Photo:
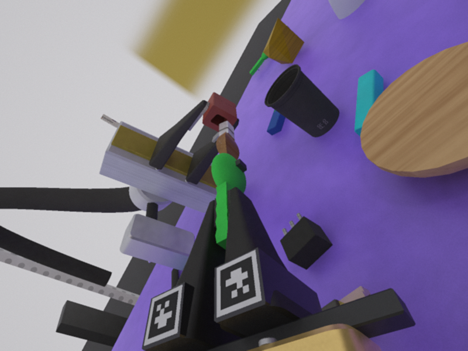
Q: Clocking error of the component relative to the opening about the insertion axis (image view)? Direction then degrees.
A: CW 20 deg
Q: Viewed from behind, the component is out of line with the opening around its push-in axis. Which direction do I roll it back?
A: Counterclockwise
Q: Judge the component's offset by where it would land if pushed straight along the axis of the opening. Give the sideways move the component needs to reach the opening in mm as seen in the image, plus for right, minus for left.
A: -5 mm
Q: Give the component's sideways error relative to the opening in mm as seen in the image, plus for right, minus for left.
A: +5 mm
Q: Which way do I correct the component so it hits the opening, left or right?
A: left
